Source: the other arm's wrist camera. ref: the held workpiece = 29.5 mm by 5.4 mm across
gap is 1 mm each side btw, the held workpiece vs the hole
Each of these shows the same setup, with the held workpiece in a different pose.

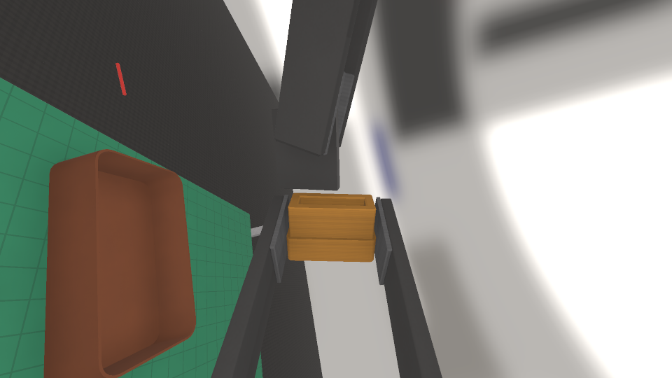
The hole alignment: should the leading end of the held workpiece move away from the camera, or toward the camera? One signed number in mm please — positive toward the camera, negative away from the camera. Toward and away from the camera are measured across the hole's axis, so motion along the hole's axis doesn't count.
5
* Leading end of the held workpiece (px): (309, 187)
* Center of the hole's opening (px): (332, 200)

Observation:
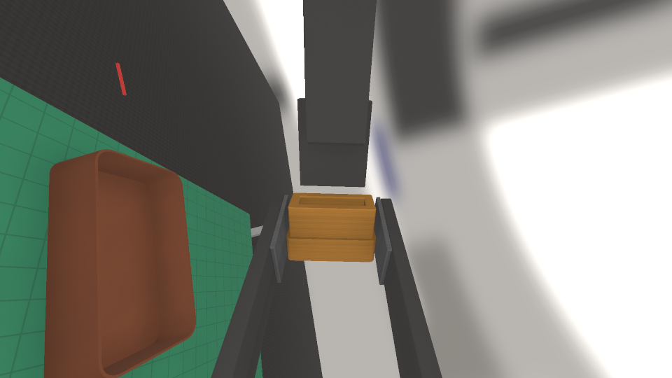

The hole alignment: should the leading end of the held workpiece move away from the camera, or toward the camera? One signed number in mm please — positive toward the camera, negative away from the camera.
0
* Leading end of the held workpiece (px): (332, 184)
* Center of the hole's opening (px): (332, 200)

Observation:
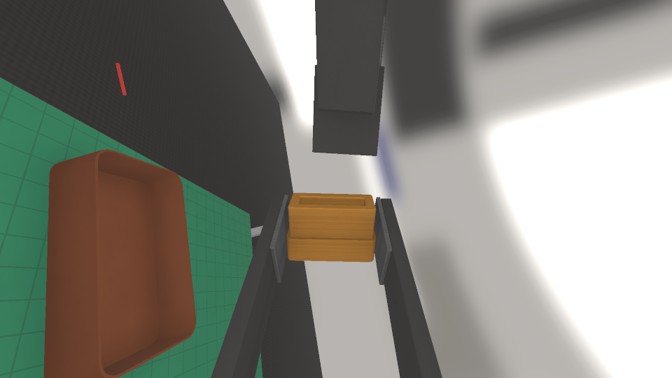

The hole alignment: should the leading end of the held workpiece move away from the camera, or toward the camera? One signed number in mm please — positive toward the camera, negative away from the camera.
6
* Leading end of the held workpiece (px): (344, 153)
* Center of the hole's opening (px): (332, 200)

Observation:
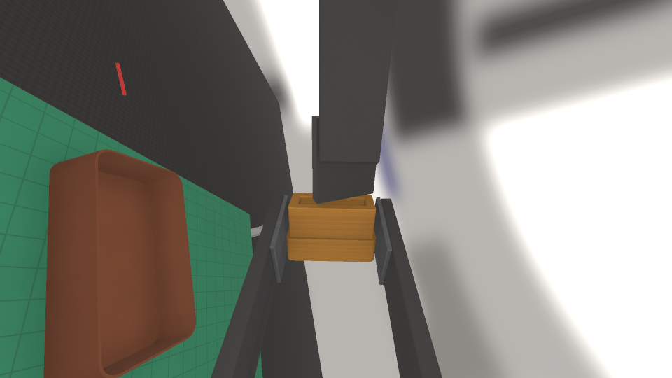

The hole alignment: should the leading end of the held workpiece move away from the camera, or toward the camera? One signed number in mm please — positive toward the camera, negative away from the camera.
0
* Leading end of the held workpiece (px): (343, 196)
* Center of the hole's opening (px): (332, 200)

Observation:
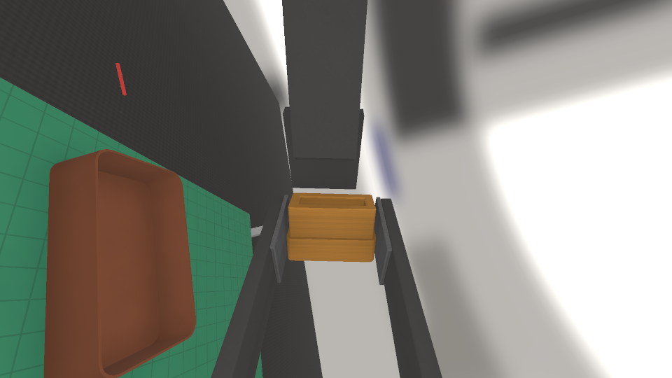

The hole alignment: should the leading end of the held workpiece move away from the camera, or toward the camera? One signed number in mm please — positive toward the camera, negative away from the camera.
2
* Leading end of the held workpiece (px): (324, 185)
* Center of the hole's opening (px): (332, 200)

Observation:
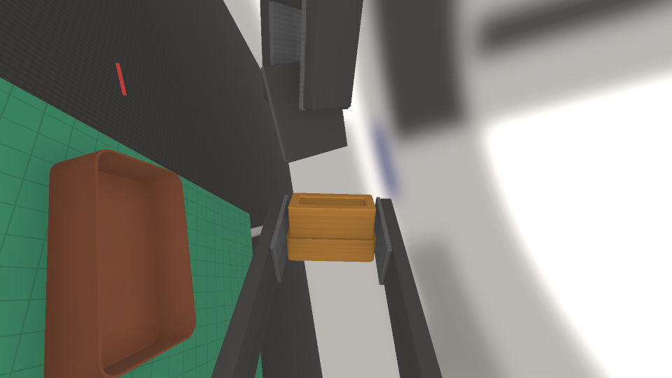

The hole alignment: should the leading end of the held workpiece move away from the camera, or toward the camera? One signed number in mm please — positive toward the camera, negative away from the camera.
3
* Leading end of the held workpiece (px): (316, 153)
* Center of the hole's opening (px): (332, 200)

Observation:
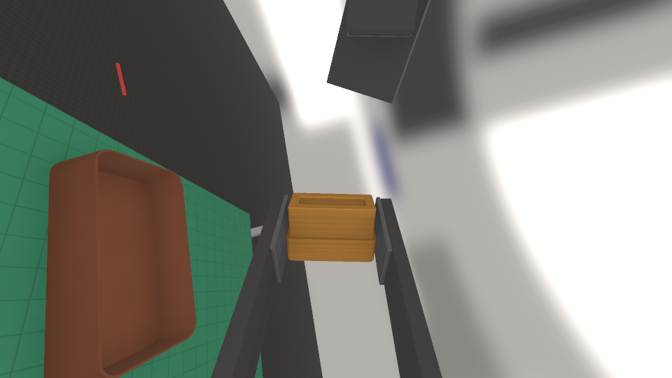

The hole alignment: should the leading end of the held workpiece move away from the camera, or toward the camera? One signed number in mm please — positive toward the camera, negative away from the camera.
8
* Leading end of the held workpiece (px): (359, 93)
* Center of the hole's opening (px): (332, 200)

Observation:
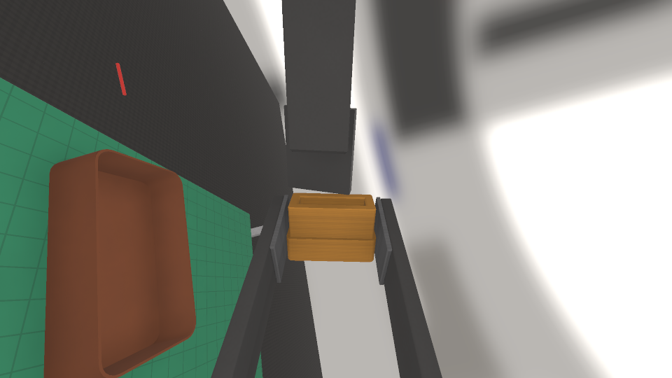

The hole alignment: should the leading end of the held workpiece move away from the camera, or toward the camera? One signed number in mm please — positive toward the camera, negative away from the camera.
1
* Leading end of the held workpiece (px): (319, 188)
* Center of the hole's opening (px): (332, 200)
